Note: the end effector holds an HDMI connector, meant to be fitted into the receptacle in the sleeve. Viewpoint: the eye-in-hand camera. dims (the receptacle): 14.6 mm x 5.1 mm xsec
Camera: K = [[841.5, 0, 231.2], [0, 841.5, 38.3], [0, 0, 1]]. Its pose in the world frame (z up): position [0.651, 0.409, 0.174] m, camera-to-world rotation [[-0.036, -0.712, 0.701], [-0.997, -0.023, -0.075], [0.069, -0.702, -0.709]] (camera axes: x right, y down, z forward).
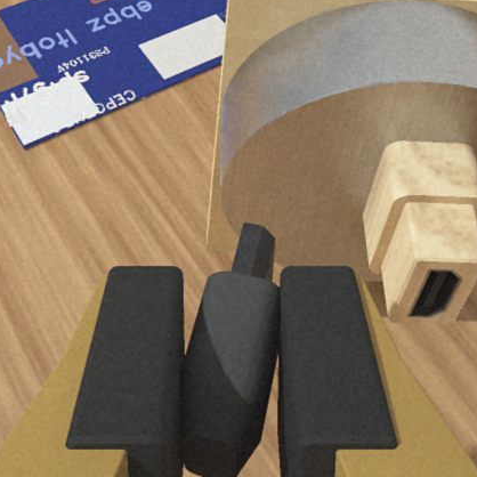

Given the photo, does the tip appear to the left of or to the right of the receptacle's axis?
left
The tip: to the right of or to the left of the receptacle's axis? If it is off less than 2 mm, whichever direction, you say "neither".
left
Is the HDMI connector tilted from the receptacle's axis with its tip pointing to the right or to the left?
right
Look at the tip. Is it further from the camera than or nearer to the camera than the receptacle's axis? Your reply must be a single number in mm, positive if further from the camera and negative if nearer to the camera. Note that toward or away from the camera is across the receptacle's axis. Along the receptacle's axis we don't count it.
-20.3
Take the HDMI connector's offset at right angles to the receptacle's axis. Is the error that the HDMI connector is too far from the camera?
No
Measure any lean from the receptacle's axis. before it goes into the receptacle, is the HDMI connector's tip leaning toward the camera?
no
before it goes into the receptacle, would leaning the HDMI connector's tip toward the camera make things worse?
no
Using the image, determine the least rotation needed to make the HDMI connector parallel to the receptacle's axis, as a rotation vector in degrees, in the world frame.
[0, -3, 13]
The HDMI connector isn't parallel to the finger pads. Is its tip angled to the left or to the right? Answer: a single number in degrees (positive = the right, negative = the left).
12.9
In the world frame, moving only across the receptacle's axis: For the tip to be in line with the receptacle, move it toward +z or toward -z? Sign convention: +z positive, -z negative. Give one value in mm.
-14.2
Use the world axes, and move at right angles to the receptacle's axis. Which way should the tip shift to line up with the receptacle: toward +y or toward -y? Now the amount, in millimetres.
29.2 mm -y
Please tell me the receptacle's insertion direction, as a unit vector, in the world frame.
[1.00, -0.04, 0.00]
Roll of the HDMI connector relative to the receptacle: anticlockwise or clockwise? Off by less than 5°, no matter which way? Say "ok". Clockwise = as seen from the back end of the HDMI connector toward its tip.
ok
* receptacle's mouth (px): (435, 294)
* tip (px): (258, 254)
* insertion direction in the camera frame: [0.00, -0.71, 0.70]
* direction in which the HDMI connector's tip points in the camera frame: [0.22, -0.64, 0.73]
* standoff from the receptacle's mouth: 2.4 mm
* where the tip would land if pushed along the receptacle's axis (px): (258, 239)
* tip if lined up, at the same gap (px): (438, 308)
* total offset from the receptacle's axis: 32.5 mm
